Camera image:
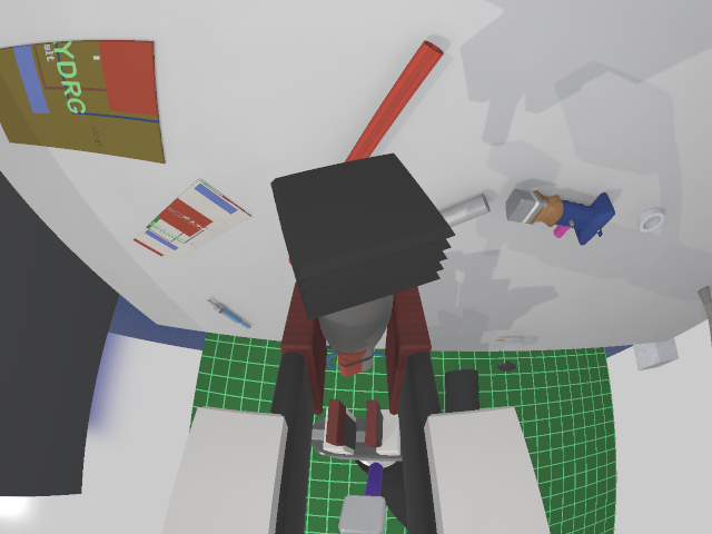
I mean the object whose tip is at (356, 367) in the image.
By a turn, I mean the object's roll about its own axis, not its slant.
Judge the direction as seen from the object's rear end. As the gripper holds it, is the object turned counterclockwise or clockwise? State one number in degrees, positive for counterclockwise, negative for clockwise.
20
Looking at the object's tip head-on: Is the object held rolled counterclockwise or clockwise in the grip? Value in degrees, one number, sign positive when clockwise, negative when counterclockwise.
20
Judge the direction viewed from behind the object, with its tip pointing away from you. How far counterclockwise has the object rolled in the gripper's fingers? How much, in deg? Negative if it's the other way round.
20
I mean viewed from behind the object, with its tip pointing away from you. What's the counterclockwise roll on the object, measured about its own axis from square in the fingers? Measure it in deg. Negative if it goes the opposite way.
20
